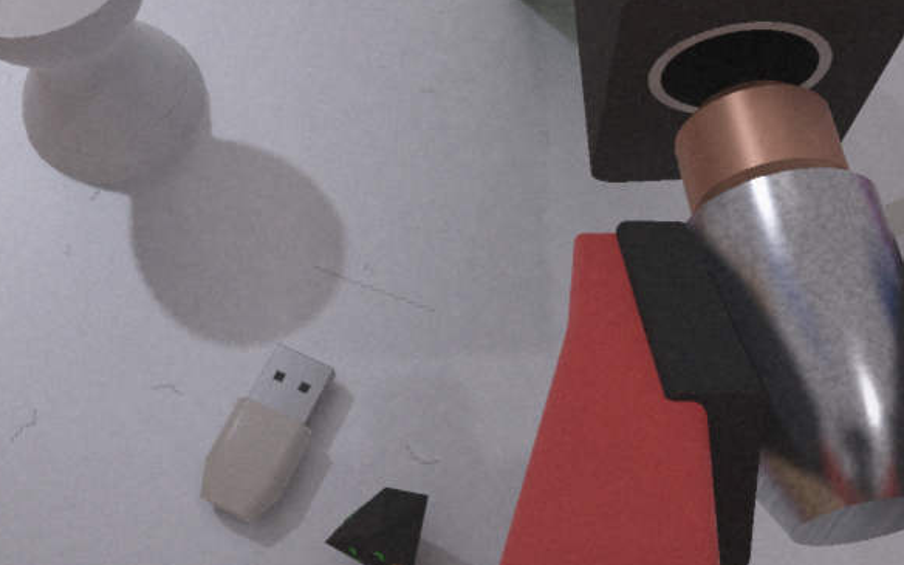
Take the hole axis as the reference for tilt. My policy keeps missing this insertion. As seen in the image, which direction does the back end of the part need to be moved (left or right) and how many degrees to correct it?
Left, 6 degrees

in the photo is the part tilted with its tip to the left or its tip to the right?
left

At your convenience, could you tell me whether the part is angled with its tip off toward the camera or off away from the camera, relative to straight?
Away
